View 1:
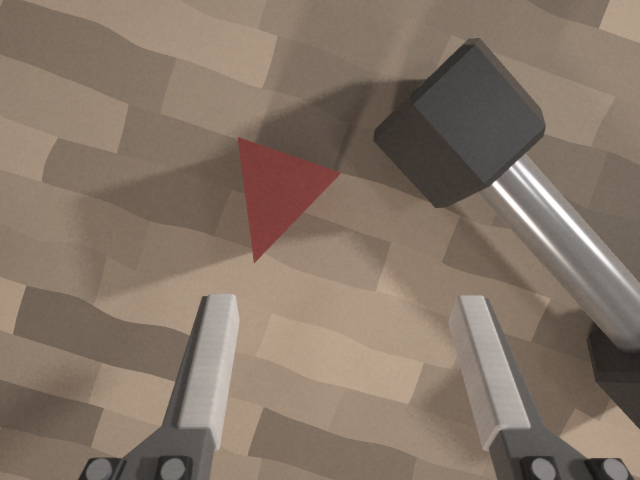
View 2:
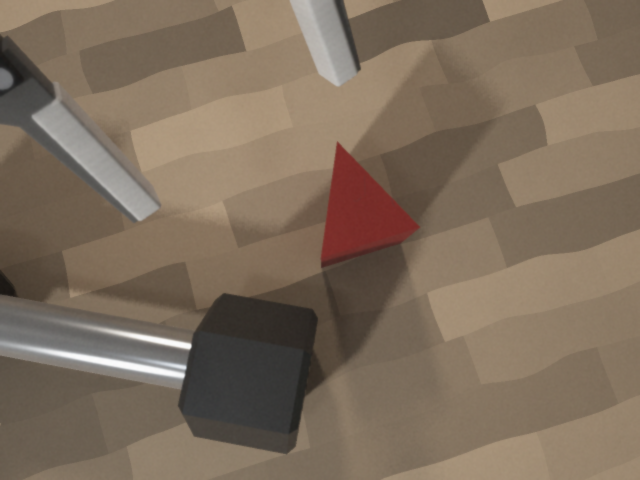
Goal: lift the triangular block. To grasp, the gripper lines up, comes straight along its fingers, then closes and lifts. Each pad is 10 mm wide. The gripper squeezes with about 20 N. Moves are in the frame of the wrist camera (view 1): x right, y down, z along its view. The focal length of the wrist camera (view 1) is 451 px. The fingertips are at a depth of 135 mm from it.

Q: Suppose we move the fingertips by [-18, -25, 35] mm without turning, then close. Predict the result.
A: It slips out of the fingers as they lift.

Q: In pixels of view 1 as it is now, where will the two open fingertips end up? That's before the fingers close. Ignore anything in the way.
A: [208, 225] and [378, 227]
